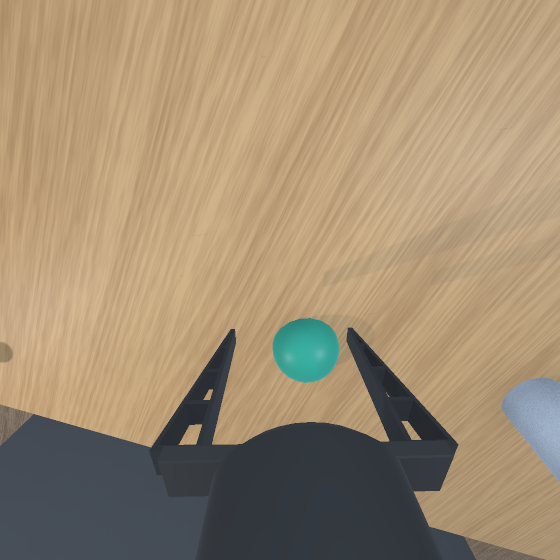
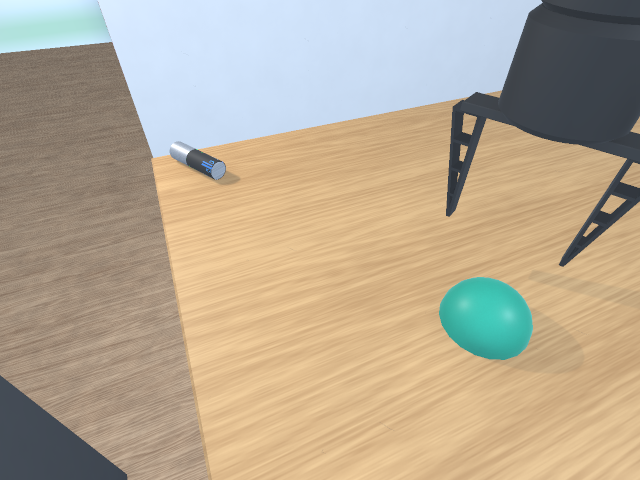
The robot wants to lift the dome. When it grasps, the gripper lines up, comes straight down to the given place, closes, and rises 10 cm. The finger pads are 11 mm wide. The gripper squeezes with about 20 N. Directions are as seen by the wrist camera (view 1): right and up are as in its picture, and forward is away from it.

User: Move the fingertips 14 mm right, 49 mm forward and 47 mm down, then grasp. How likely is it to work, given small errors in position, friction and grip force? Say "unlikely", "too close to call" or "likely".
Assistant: unlikely

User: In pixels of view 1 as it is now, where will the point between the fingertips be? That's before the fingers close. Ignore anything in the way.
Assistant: (304, 374)

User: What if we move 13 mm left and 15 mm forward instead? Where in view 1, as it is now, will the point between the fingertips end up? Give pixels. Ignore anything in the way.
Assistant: (273, 330)

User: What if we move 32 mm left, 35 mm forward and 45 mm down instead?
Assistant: (252, 378)

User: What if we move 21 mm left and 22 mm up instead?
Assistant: (261, 303)

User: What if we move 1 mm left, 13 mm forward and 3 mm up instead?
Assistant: (289, 327)

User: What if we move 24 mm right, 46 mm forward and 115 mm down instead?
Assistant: (316, 451)

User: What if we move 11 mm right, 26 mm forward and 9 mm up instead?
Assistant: (302, 315)

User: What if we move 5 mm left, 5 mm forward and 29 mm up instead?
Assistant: (284, 292)

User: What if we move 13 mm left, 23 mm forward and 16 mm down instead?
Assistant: (273, 347)
